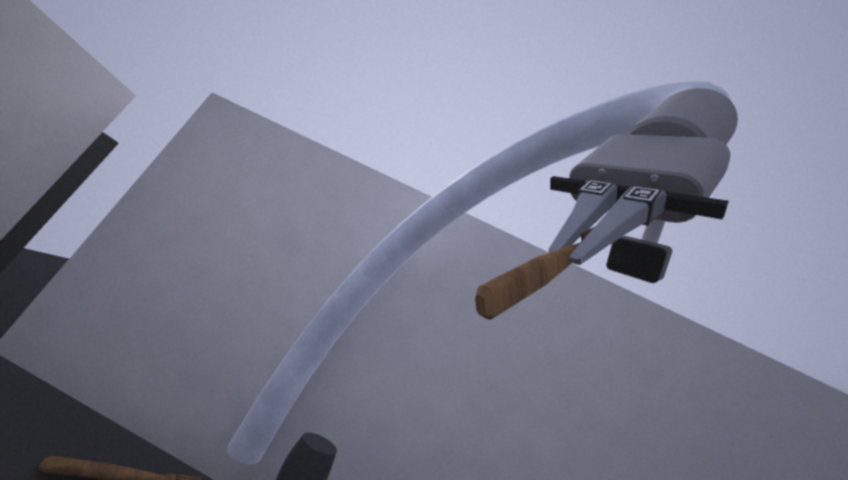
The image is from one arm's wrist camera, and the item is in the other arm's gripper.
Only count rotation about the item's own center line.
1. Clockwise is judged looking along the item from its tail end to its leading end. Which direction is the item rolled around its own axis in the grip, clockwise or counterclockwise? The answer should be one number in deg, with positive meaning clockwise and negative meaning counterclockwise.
13
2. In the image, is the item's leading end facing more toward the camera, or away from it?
toward
